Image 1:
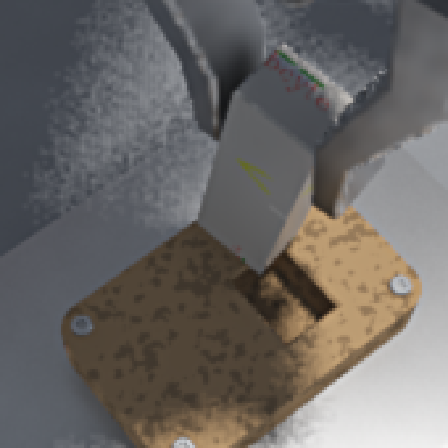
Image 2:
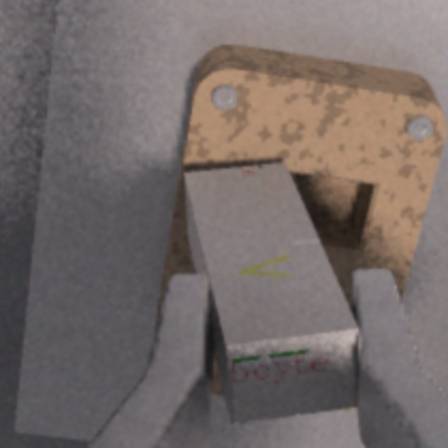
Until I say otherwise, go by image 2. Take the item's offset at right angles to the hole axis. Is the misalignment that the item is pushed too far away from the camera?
No

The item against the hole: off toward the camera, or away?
toward the camera

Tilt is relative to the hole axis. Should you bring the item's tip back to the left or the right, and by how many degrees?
The right, 8.4°

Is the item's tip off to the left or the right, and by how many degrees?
The left, 8.4°

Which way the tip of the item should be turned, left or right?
It should be turned to the right.

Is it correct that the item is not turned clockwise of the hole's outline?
Yes

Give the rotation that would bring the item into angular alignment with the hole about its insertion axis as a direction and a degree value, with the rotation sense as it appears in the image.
clockwise 11.9 deg

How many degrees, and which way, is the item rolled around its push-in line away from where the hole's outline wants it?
11.9° counterclockwise.

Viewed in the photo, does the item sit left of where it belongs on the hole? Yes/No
Yes

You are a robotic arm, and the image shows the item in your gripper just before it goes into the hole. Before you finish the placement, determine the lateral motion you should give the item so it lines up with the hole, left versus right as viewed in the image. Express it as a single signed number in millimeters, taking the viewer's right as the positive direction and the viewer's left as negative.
+15 mm
